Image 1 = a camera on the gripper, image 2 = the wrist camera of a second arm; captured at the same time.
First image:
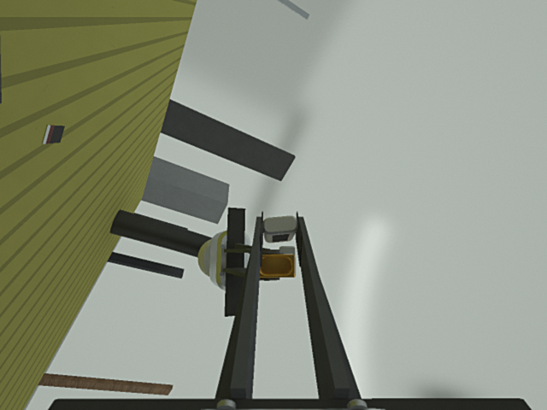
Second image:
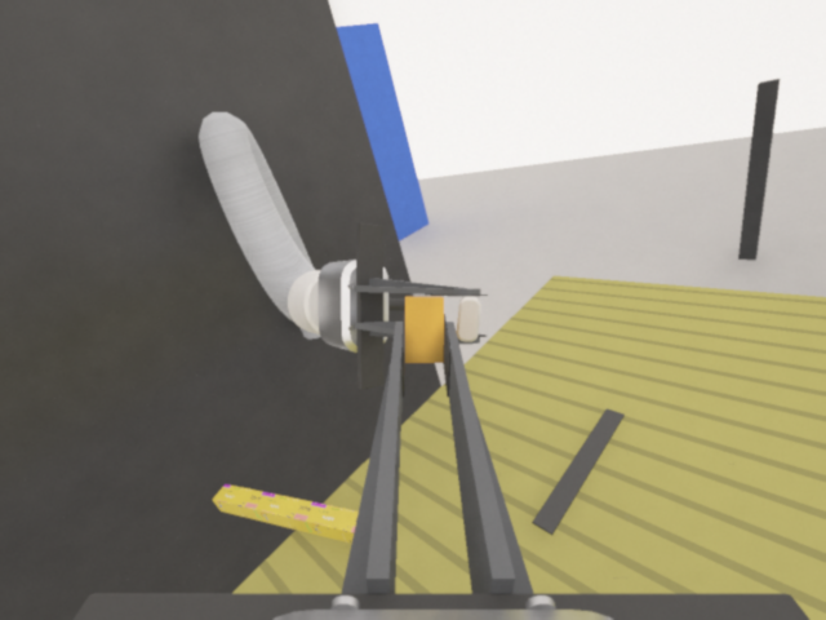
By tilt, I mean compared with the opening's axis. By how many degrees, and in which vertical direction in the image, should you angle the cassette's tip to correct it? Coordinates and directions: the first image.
7° up
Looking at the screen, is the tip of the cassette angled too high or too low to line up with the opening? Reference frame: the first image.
Too low
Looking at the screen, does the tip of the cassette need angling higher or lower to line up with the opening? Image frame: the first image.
Higher
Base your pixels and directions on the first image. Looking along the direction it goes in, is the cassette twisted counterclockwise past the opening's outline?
Yes.
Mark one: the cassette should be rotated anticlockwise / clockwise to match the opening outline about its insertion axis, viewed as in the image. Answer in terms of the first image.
clockwise
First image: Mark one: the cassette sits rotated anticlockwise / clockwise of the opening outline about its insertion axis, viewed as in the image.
anticlockwise
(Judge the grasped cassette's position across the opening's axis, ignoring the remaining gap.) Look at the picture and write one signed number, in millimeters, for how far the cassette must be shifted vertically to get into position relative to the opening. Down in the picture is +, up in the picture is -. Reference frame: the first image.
+23.8 mm
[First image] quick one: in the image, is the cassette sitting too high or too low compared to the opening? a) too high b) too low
a
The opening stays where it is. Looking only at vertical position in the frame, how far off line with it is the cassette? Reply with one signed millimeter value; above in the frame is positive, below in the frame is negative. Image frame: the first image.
+23.8 mm
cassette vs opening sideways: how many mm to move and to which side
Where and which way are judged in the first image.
2.4 mm, left
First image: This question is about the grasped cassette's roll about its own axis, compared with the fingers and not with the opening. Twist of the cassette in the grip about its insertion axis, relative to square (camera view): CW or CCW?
CCW
